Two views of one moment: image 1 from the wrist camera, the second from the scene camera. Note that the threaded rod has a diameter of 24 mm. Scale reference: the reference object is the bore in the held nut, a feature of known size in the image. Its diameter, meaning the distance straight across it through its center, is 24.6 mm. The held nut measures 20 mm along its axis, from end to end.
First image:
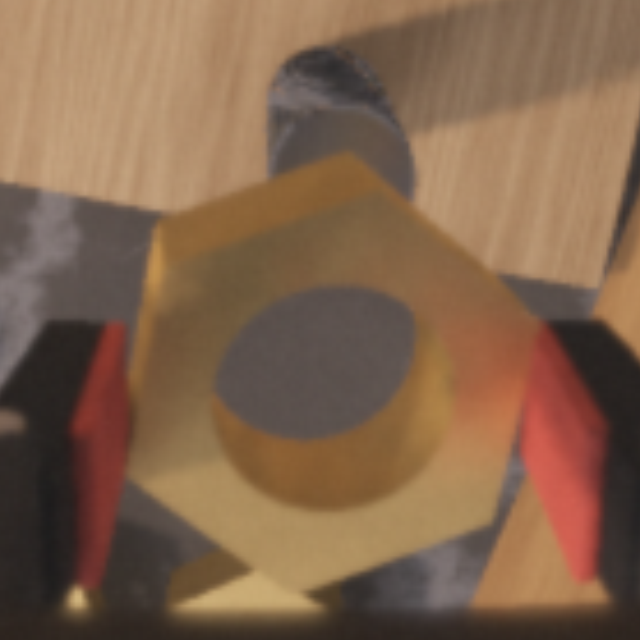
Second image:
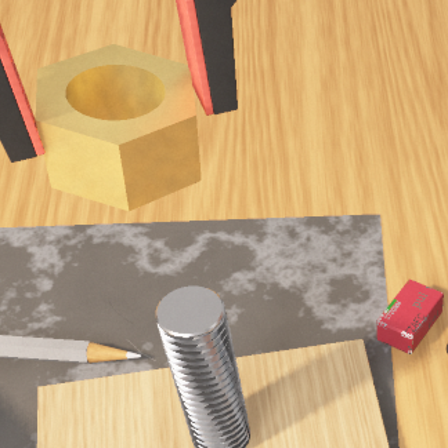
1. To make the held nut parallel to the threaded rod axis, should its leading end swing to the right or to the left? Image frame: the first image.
right
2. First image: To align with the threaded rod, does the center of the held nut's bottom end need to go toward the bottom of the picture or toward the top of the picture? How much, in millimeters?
4 mm up
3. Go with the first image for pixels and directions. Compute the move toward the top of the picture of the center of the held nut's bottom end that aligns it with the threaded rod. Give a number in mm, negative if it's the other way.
4
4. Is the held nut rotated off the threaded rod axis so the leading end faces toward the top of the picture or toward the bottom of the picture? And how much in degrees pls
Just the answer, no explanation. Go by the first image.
0 degrees
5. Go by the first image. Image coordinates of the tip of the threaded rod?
[342, 178]
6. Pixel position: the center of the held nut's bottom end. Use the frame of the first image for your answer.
[309, 339]
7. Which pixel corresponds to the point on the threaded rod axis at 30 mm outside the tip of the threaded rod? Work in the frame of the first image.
[353, 223]
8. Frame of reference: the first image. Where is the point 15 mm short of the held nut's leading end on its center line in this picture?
[327, 383]
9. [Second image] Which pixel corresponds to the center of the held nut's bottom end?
[126, 158]
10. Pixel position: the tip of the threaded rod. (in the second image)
[189, 309]
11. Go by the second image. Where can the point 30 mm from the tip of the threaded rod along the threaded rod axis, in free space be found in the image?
[173, 243]
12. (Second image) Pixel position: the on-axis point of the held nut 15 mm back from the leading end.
[118, 110]
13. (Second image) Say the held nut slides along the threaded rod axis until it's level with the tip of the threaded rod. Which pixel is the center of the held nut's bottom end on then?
[172, 324]
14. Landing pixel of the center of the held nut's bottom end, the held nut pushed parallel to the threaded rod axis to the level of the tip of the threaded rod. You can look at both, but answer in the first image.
[297, 205]
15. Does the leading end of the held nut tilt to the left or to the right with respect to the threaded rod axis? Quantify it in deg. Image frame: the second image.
6 degrees left
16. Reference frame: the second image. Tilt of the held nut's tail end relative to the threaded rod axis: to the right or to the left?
right
